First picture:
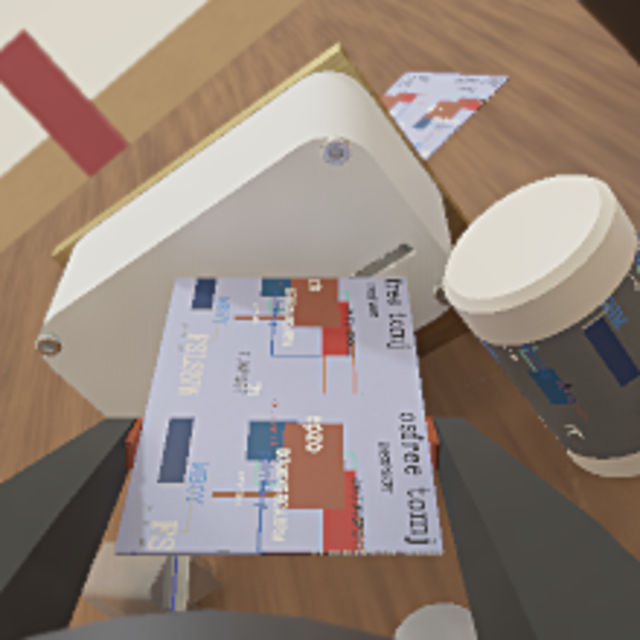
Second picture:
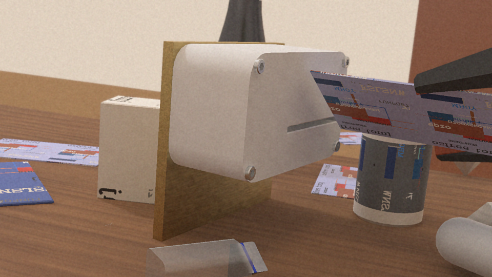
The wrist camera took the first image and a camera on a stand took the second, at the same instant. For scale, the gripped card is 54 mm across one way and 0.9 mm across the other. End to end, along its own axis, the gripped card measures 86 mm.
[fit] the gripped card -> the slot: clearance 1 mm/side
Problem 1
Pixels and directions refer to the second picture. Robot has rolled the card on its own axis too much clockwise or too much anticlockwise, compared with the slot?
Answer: clockwise
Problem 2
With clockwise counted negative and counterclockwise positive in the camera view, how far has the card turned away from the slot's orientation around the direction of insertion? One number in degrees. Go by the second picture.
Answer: -36°
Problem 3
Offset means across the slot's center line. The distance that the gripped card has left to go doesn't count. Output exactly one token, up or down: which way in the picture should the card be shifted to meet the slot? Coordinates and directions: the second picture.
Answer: down
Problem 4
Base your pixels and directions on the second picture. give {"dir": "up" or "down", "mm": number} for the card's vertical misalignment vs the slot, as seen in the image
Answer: {"dir": "up", "mm": 12}
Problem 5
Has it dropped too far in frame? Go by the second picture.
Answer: No
